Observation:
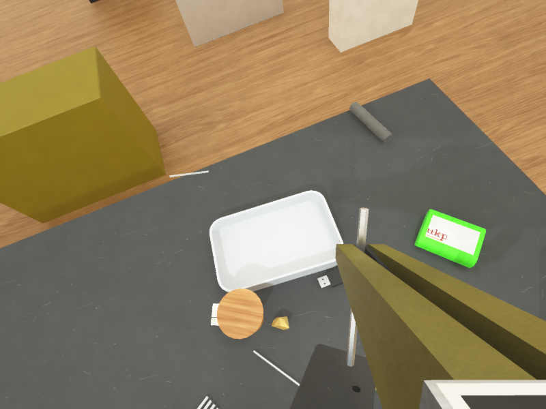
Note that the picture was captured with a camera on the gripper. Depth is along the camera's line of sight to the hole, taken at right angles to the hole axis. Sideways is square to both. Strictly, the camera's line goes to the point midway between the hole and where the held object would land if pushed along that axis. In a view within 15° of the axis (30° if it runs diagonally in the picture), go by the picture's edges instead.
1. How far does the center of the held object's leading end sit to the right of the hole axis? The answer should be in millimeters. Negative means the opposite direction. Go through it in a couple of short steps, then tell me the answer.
Tip at [350, 364], hole at [356, 388]
Gap along the axis ≈ 7.8 mm
Pushed straight in, it lands at [348, 381]
Its miss has a component of 8.7 px left
Scale that way ≈ 2.72 px/mm
Offset = 8.7 / 2.72 = 3.2 mm
Answer: -3.2

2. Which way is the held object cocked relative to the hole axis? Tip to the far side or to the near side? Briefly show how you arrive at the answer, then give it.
If it were straight, the held object would be seen about 52° from end-on
It's seen about 50° from end-on
Its rear end leans 52 - 50 = 2° to the near side, so its tip points to the far side
Answer: Far side

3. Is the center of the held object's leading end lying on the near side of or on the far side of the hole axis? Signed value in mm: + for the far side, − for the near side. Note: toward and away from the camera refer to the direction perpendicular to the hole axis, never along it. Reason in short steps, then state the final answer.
Tip at [350, 364], hole at [356, 388]
Gap along the axis ≈ 7.8 mm
Pushed straight in, it lands at [348, 381]
Its miss has a component of 4.7 px to the far side
Scale that way ≈ 1.89 px/mm
Offset = 4.7 / 1.89 = 2.5 mm
Answer: 2.5

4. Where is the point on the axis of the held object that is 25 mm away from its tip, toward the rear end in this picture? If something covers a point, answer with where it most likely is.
[355, 308]

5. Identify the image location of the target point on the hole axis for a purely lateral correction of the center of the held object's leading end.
[358, 370]
